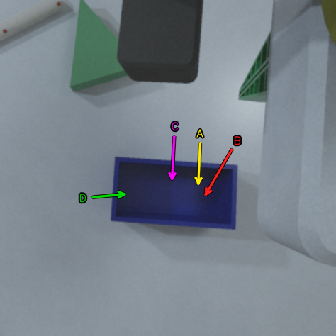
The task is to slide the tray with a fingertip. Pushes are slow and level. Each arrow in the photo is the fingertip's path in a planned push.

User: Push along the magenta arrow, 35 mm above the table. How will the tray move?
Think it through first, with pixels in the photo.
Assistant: The push goes from (174, 136) to (172, 178).
In the photo, it goes mostly down.
The center of mass is at (169, 190).
The push's line passes through the center of mass.
Pushing down, through the center of mass, slides it with almost no turn.
Answer: It slides along with almost no turn.
